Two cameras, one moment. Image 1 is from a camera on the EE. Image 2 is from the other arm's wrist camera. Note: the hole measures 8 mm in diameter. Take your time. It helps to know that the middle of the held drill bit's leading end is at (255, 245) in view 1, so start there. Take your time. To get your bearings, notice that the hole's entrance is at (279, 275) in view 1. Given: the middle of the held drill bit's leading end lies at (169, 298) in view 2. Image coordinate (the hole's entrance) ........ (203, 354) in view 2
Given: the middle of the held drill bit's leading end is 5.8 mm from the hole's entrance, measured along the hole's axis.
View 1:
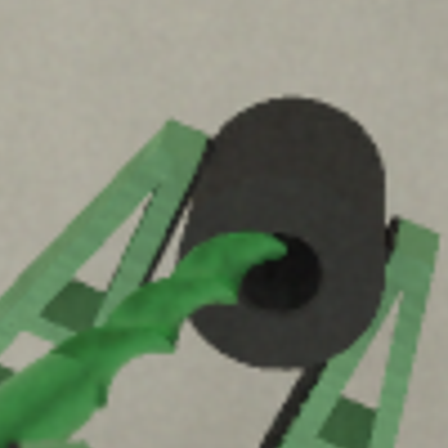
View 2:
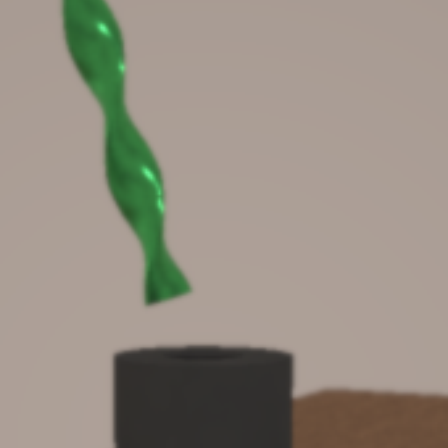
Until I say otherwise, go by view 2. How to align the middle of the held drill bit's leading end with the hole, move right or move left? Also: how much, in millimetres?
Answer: right, 3.7 mm
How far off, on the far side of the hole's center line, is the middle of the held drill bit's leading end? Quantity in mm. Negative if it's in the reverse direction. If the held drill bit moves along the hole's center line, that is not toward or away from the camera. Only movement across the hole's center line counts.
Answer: 3.8
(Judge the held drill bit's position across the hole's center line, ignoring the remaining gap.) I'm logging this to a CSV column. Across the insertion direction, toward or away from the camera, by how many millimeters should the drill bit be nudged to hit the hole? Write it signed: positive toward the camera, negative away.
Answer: 3.8
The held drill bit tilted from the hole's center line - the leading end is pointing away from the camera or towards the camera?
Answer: away
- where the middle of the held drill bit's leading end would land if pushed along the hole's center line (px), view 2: (169, 351)
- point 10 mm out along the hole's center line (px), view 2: (203, 261)
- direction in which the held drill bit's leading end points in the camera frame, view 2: [0.27, 0.94, 0.21]
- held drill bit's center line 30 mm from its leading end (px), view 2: (90, 25)
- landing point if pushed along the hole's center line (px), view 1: (258, 225)
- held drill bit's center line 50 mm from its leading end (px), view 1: (30, 414)
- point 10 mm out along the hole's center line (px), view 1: (274, 313)
